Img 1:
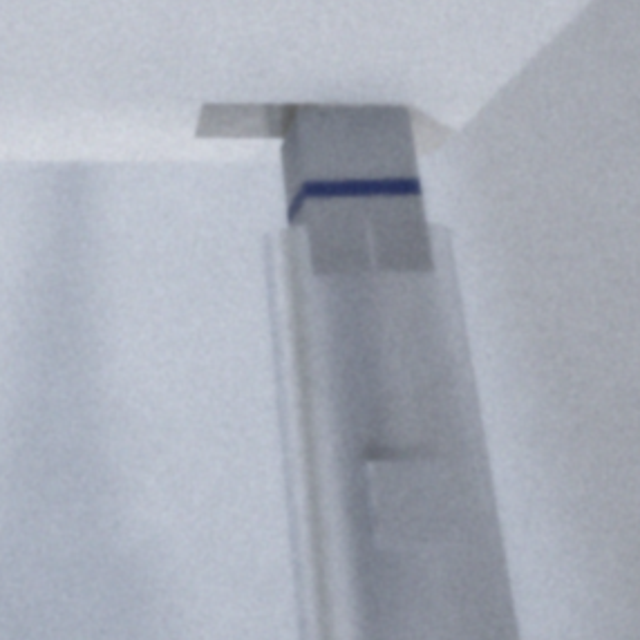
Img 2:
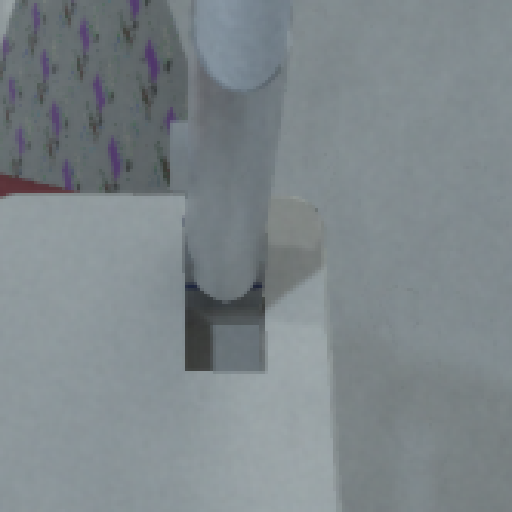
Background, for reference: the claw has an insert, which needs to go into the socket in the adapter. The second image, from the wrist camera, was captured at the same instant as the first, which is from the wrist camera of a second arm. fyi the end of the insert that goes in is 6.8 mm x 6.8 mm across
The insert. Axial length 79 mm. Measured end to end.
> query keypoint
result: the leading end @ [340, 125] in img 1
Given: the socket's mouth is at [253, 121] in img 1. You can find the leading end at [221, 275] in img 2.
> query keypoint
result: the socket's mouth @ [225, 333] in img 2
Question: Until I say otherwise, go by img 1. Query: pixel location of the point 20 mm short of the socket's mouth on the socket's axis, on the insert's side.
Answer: [273, 458]

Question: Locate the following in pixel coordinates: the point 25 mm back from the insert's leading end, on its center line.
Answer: [398, 565]

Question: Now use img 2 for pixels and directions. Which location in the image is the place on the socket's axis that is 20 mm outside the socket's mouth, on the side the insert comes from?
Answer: [241, 240]

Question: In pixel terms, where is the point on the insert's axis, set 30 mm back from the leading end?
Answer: [235, 101]

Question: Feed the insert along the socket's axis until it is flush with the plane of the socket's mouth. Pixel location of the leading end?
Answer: [221, 276]

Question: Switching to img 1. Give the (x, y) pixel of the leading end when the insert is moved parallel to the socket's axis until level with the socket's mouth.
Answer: [340, 120]

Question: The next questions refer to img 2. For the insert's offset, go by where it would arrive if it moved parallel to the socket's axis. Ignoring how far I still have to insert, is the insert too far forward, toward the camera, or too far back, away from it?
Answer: It's too far back.

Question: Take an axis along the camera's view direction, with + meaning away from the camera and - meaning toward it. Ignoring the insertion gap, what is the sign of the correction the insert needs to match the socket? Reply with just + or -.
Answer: -

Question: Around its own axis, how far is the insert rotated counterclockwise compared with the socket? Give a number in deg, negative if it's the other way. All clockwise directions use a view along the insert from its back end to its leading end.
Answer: 0

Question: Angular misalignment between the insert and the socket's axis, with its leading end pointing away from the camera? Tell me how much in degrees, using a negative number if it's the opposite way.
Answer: -1

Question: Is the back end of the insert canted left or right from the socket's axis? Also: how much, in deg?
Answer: Left, 2 degrees

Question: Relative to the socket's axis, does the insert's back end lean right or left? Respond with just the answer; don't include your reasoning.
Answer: Left

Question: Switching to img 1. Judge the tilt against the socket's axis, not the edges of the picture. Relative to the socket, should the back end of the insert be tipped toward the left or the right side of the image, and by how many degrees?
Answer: Toward the left side, 2 degrees
